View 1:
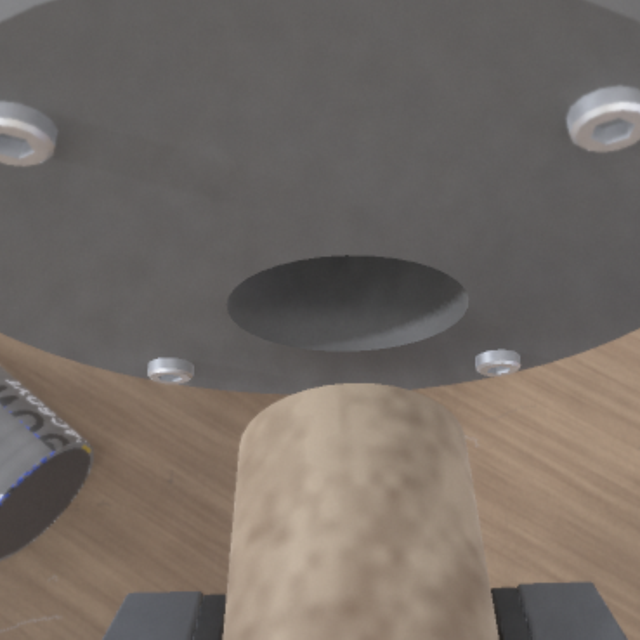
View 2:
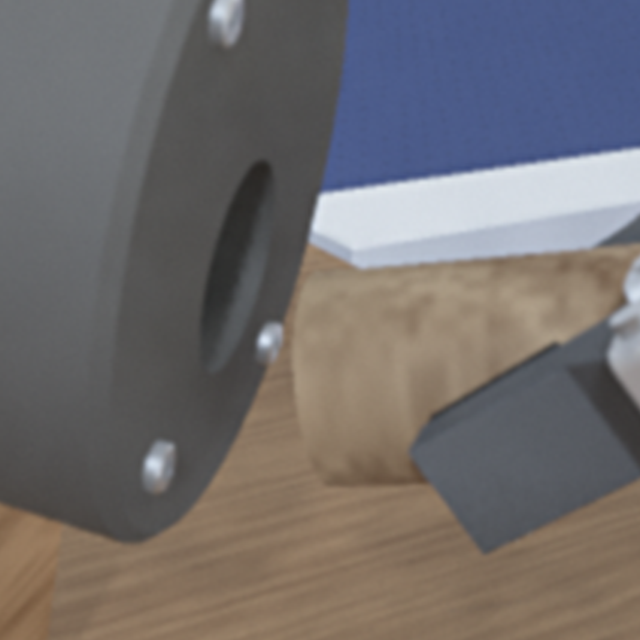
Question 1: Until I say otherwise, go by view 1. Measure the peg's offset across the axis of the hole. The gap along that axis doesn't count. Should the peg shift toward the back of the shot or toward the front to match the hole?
Toward the front

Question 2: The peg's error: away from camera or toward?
Away from the camera.

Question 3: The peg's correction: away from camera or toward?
Toward the camera.

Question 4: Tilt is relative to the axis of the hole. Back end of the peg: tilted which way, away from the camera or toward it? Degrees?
Toward the camera, 19.4°

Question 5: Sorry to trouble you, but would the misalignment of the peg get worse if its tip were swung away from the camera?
Yes

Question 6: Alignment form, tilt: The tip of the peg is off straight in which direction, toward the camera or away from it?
The tip is off straight by 19.4° away from the camera.
